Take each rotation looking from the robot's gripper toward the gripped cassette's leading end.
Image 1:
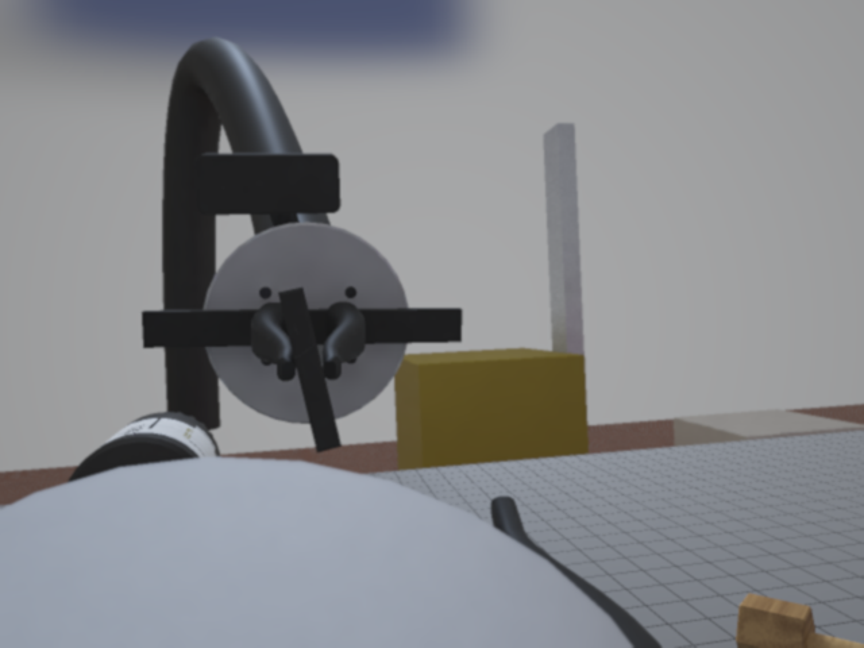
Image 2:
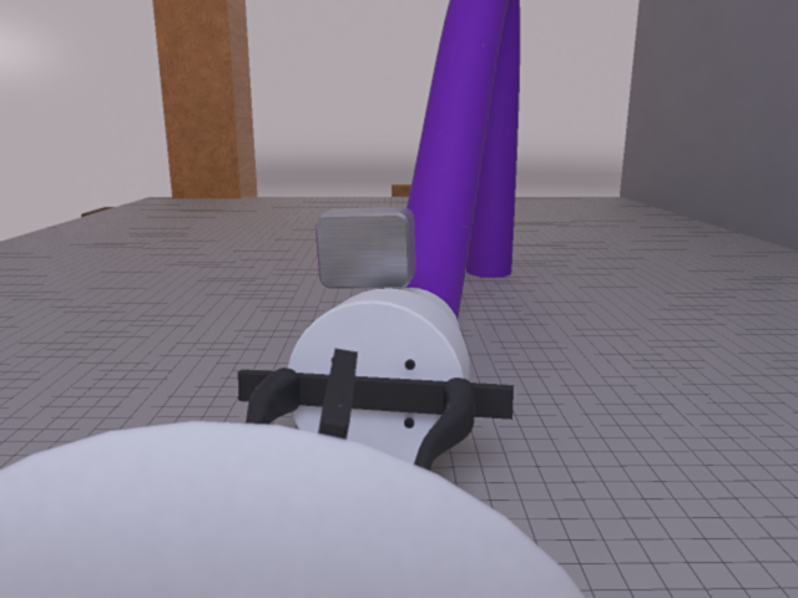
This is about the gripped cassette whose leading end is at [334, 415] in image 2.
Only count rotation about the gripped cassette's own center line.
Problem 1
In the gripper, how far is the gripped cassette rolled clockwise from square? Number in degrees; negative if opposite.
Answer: 13
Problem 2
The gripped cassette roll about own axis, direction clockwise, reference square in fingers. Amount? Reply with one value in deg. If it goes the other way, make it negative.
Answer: 13
